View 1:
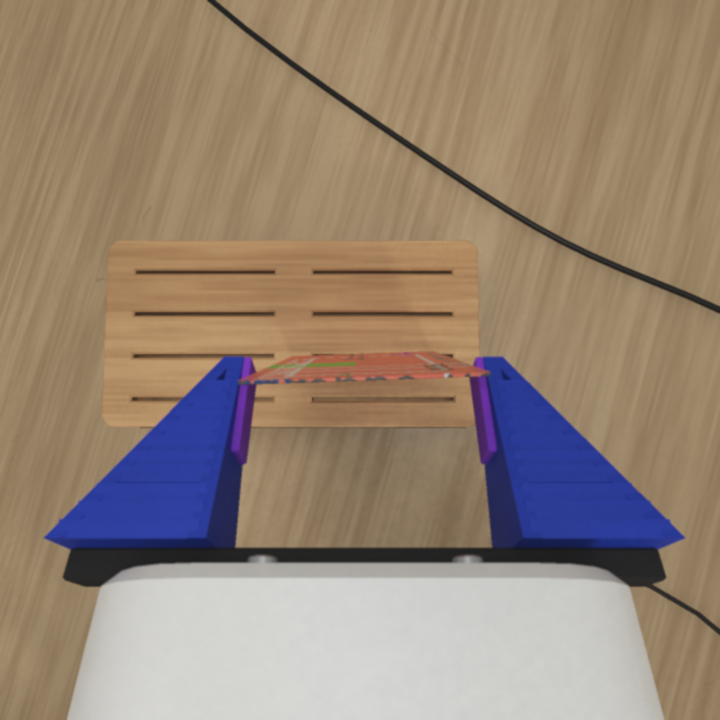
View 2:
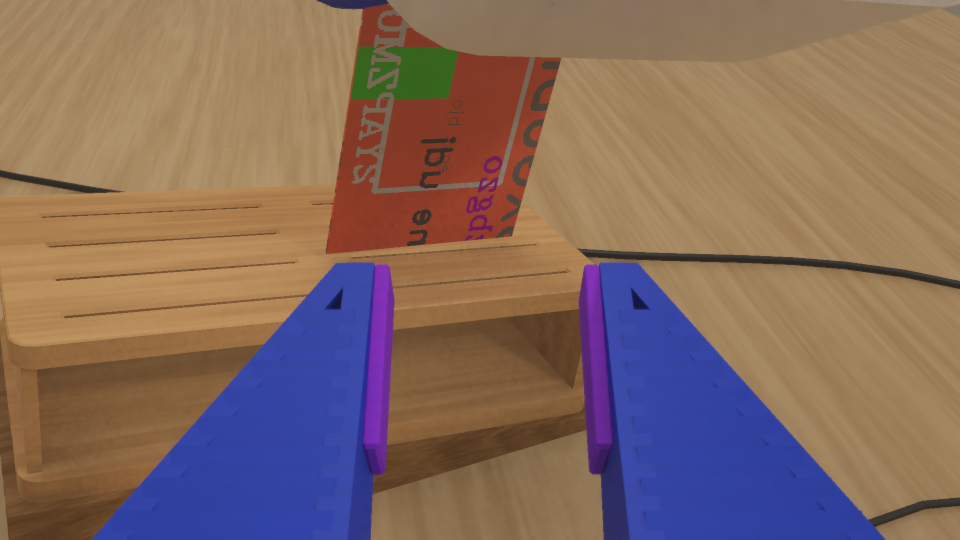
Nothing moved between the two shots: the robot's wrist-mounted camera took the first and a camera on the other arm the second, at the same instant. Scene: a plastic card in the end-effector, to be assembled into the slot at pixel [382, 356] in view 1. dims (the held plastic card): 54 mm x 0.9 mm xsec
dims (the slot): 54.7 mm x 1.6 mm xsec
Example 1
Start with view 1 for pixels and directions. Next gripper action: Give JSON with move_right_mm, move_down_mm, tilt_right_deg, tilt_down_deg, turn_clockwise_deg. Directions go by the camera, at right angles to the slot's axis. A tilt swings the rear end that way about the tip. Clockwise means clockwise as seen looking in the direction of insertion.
{"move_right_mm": 7.8, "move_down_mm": 0.3, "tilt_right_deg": 0, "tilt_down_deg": -8, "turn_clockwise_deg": 2}
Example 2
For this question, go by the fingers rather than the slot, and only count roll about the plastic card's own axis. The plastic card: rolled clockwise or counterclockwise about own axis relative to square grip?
Counterclockwise
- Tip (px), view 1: [362, 354]
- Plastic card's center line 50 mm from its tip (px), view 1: [363, 365]
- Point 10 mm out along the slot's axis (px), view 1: [384, 353]
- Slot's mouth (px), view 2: [449, 249]
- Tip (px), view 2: [423, 244]
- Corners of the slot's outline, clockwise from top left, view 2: [354, 254], [533, 241], [536, 244], [356, 257]
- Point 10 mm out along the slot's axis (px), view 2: [454, 215]
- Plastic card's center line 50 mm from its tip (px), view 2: [461, 69]
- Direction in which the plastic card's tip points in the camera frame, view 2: [-0.21, 0.81, 0.55]
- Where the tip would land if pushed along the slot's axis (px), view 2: [422, 250]
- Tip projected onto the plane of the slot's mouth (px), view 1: [362, 355]
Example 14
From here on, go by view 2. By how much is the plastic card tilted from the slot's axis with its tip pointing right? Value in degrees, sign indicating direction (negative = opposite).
-4
